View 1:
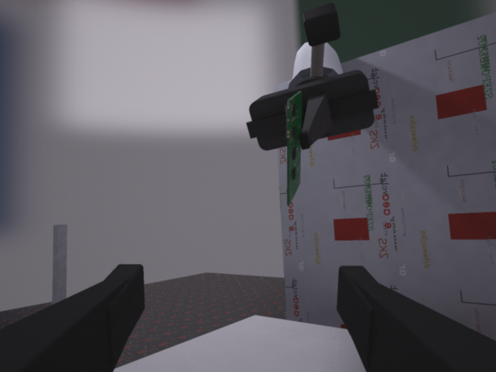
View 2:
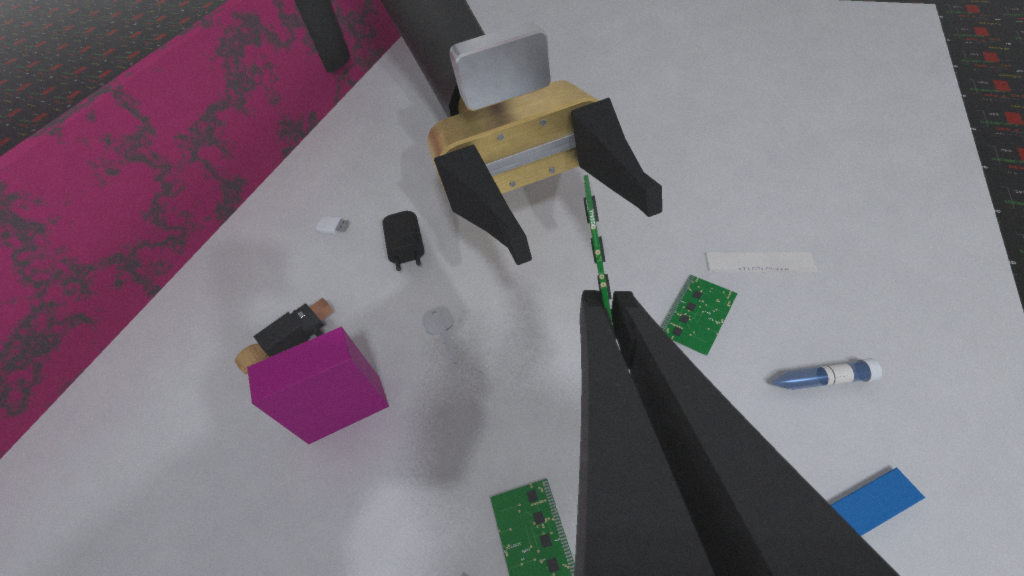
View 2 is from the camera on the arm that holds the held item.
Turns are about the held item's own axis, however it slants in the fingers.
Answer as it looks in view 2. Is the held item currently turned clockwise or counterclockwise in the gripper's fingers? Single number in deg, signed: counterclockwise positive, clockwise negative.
+15
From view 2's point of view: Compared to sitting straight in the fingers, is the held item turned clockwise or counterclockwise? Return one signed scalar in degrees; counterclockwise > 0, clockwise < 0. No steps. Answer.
+15
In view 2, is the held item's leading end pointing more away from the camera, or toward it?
away
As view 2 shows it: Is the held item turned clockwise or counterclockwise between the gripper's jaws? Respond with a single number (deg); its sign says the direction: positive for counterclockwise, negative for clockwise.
+15
